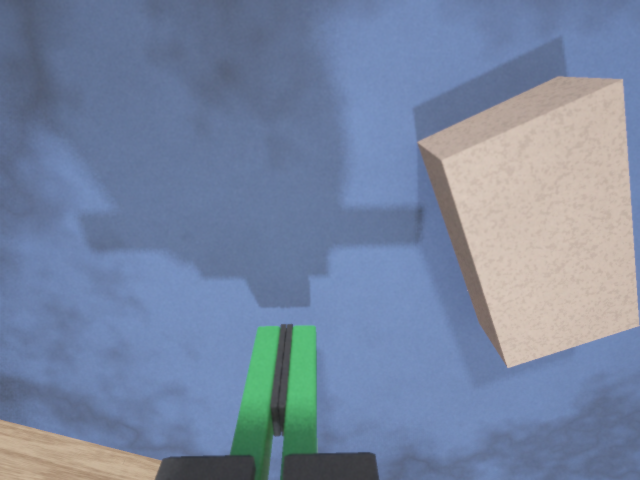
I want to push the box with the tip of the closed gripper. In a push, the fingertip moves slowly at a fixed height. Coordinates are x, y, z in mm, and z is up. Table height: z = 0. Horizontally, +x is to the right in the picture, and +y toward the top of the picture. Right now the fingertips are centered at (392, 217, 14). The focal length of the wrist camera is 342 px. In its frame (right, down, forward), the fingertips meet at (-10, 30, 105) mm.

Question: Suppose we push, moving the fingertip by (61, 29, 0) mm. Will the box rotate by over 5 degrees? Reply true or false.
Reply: false

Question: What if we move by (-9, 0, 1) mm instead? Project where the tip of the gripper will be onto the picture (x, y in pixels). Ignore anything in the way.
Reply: (257, 339)

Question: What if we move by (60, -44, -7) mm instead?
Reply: (449, 411)

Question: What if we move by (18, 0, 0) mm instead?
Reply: (347, 336)

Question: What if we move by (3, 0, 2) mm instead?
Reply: (297, 340)

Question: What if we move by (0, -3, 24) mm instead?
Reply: (281, 416)

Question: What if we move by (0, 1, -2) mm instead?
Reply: (288, 330)
